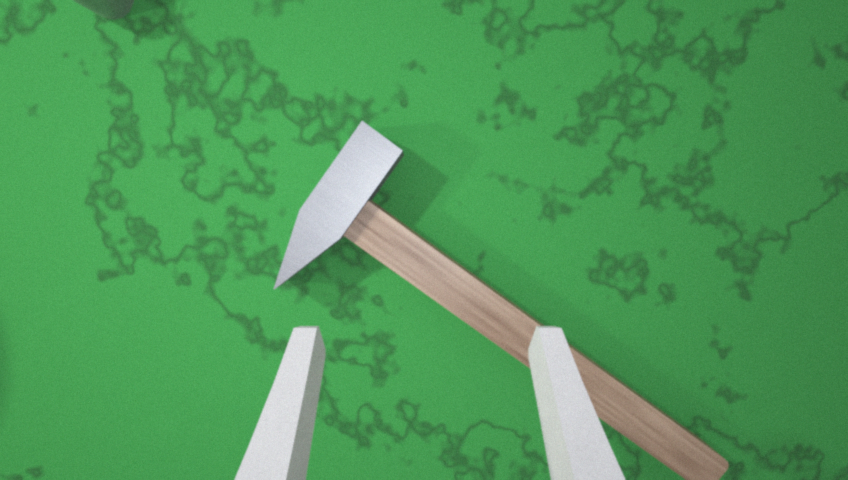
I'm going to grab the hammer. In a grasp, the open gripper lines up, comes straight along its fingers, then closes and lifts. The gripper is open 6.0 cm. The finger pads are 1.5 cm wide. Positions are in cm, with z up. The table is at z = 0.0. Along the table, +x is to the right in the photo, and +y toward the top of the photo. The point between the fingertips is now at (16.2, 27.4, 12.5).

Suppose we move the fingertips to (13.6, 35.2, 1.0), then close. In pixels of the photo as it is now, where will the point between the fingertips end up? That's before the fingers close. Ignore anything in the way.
(375, 125)

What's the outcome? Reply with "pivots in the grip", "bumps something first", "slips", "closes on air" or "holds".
pivots in the grip
